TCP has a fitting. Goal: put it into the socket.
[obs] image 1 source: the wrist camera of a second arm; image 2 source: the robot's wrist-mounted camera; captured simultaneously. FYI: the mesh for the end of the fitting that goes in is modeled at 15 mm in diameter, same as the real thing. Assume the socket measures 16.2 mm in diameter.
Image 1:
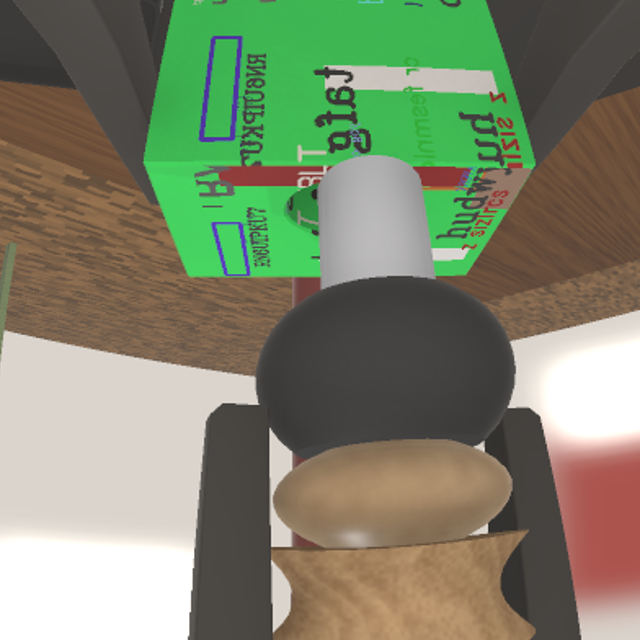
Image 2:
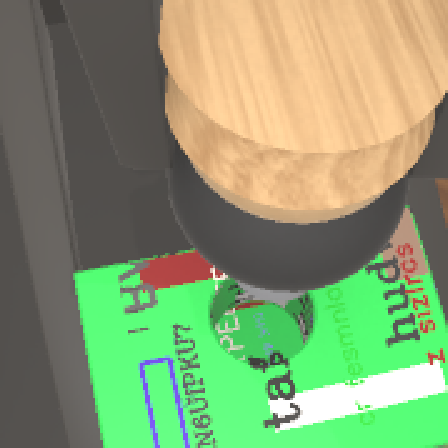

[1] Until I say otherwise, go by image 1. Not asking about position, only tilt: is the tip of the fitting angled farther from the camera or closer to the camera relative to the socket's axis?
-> farther
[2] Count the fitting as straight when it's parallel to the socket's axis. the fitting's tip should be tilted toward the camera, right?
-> yes
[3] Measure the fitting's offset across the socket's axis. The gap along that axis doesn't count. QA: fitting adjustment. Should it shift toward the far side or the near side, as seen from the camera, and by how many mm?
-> Far side, 7.4 mm
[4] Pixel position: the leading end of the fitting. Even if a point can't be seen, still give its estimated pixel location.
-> (369, 185)
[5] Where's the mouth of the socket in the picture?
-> (338, 210)
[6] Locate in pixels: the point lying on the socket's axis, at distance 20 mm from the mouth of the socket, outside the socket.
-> (343, 334)
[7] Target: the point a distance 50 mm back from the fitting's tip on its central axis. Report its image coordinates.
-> (395, 559)
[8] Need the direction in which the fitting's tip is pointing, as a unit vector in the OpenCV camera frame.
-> [-0.01, -0.85, 0.52]
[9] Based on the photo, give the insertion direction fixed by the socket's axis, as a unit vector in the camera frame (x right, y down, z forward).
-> [0.00, -0.87, 0.49]
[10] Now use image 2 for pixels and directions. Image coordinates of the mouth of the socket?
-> (262, 312)
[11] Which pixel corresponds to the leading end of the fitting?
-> (275, 259)
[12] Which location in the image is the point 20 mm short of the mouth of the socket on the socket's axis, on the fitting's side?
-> (270, 269)
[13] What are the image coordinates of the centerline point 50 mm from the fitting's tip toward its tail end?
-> (302, 77)
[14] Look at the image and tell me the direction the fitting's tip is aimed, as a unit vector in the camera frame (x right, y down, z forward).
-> [0.01, 0.44, 0.90]
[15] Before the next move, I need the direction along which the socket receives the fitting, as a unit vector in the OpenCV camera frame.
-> [0.01, 0.40, 0.92]
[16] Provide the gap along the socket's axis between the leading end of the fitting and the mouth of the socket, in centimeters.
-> 0.05 cm
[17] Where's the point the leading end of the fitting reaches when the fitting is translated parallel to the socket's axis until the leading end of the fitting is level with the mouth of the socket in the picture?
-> (275, 260)
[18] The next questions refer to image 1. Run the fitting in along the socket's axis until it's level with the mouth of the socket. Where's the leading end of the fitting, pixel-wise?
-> (368, 182)
